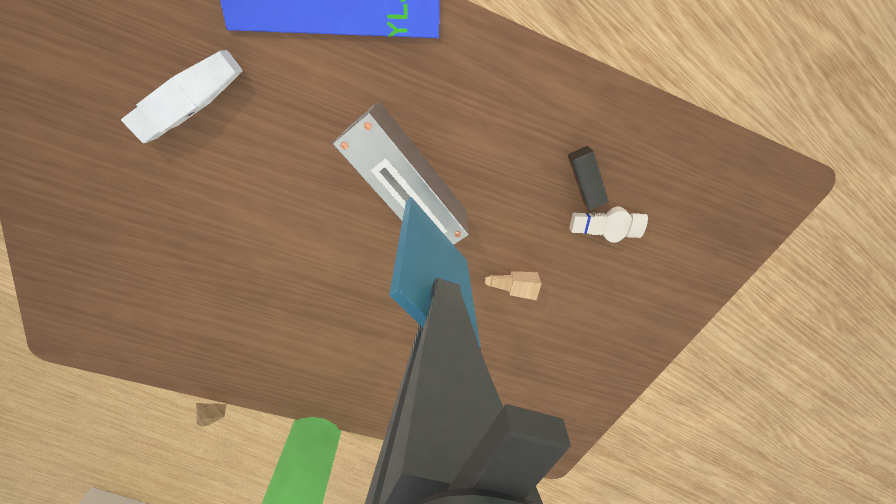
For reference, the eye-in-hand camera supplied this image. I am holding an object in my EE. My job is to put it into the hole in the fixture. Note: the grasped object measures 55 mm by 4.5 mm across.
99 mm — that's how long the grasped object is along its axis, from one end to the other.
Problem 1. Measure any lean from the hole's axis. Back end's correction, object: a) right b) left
b

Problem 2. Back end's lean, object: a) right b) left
a

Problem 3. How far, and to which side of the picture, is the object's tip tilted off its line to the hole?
2° to the left

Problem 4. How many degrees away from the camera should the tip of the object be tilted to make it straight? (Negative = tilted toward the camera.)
-3°

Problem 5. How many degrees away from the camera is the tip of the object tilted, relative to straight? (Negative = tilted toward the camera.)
3°

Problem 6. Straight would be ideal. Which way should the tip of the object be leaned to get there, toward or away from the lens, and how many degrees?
Toward the lens, 3°

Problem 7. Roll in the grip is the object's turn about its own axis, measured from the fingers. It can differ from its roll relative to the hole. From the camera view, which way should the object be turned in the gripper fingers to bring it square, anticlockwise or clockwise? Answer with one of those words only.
anticlockwise

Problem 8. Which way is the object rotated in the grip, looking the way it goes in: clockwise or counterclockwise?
clockwise

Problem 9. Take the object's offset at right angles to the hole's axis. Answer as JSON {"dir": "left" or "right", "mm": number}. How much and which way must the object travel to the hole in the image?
{"dir": "left", "mm": 19.7}

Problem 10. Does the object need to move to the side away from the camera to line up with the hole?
No

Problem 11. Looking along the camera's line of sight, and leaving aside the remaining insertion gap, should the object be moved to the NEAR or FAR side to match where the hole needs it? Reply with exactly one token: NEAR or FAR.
NEAR

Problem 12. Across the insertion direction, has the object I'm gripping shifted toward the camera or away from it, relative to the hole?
It has shifted away from the camera.
